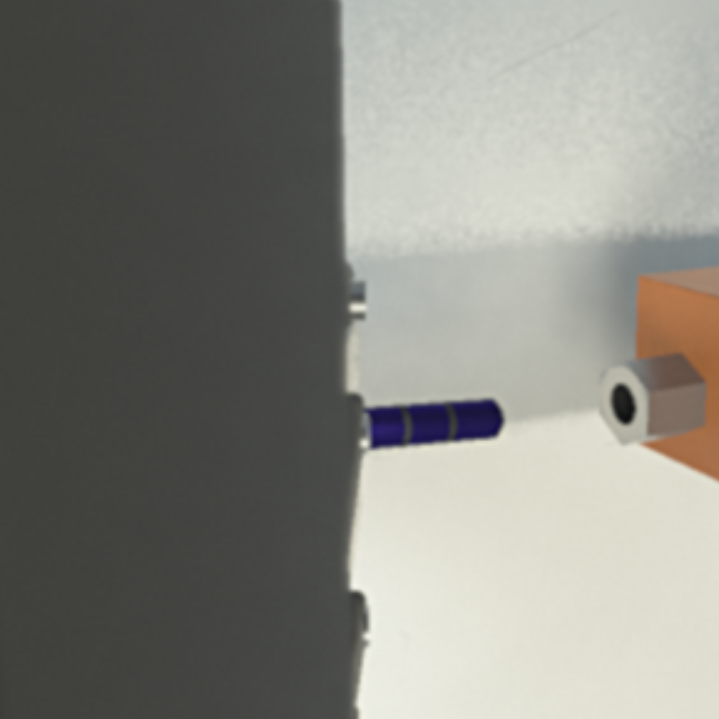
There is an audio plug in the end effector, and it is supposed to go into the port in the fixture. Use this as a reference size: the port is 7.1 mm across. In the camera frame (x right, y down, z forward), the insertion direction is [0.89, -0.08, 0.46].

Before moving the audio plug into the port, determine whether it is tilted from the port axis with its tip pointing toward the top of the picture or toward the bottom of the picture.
down
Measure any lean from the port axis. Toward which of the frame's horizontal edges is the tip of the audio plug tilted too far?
Toward the bottom edge
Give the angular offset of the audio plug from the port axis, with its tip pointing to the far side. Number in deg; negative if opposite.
+1
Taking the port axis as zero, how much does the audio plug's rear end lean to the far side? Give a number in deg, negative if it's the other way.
-1
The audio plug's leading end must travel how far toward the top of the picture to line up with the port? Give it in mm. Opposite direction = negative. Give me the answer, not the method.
-1.2
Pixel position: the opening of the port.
[623, 404]
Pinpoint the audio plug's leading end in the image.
[497, 418]
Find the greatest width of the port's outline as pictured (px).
43 px
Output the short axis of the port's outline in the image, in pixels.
25 px
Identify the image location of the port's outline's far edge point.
[610, 406]
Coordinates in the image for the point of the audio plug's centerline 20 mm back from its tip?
[380, 427]
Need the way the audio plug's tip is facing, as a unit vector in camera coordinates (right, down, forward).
[0.88, 0.00, 0.47]
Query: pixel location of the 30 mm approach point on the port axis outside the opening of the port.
[465, 431]
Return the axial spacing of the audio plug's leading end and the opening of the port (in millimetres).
24.3 mm
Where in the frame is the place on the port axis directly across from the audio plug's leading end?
[497, 425]
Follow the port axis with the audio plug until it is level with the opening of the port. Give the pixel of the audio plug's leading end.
[623, 396]
